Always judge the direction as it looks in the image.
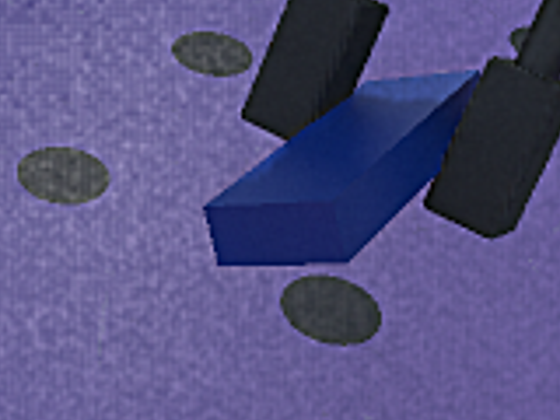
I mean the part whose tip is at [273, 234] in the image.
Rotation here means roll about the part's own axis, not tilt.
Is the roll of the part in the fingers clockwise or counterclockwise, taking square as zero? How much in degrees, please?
30° counterclockwise

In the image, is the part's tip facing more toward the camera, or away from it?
Toward
